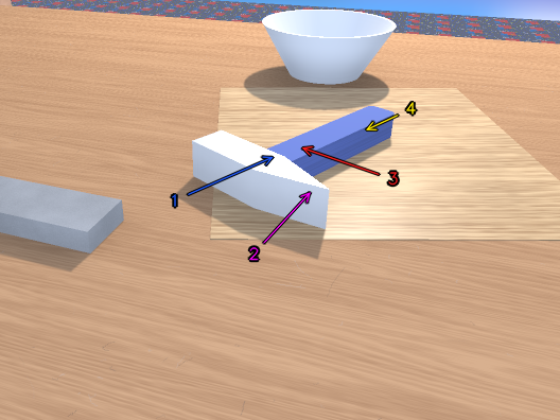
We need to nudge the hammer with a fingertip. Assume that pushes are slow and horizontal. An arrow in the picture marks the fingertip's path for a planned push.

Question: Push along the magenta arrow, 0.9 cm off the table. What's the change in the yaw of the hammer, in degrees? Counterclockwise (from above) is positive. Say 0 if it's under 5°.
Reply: 28
